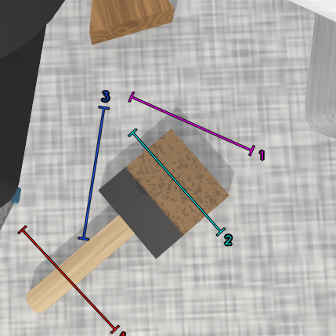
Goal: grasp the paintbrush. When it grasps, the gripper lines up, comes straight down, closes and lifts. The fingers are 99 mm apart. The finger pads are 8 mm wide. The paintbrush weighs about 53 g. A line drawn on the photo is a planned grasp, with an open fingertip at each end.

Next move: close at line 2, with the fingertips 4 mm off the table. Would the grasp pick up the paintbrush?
Yes.
